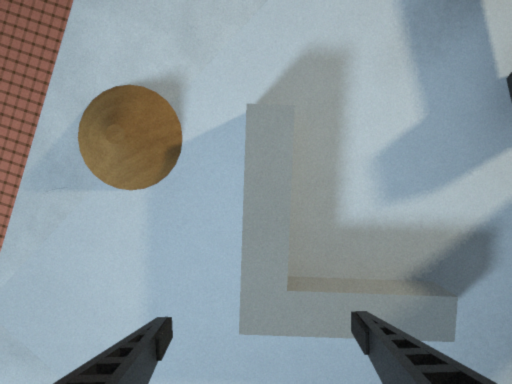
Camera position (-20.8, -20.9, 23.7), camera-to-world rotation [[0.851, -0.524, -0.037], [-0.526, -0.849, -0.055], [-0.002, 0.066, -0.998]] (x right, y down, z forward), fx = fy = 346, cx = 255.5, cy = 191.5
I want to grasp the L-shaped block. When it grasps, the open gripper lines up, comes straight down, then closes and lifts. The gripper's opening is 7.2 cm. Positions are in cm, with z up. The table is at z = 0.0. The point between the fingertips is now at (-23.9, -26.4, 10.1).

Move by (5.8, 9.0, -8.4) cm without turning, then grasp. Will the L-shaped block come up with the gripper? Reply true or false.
false
